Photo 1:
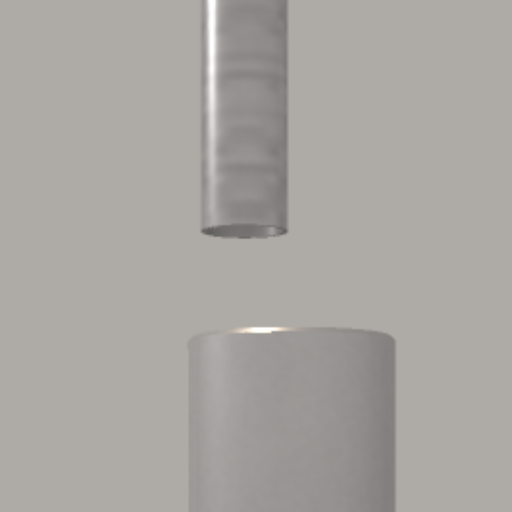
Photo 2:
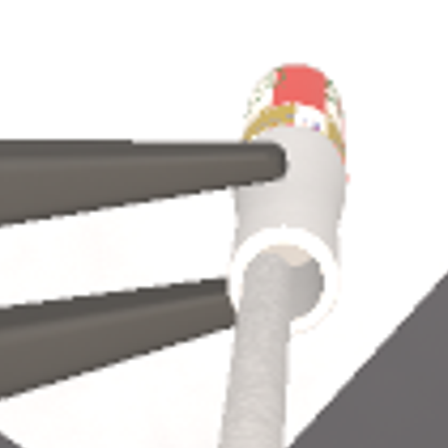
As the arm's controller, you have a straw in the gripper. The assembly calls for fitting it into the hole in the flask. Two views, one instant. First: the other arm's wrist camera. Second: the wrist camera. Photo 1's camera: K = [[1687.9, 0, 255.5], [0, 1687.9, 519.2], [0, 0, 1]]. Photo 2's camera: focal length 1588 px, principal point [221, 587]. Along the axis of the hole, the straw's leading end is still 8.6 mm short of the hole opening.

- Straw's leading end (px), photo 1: [244, 231]
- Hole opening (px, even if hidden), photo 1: [291, 336]
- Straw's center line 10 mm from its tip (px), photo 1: [244, 111]
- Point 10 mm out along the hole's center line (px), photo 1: [291, 218]
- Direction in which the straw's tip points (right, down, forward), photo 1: [0.00, 1.00, 0.01]
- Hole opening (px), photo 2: [283, 283]
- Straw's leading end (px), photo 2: [267, 276]
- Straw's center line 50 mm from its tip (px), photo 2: [256, 395]
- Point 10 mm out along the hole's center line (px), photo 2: [282, 302]
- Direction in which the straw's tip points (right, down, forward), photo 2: [0.05, -0.47, 0.88]
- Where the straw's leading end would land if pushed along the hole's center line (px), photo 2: [269, 260]
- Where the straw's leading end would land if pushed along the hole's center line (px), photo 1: [244, 335]

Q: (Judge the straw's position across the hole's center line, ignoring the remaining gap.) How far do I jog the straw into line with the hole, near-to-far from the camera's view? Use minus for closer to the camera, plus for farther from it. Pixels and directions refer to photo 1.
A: +1.5 mm

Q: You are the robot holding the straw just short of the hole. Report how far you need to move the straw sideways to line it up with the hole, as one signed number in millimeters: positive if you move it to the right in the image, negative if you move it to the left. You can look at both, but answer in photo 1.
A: +4.0 mm

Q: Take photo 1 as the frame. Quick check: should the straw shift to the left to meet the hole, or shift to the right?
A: It should shift to the right.
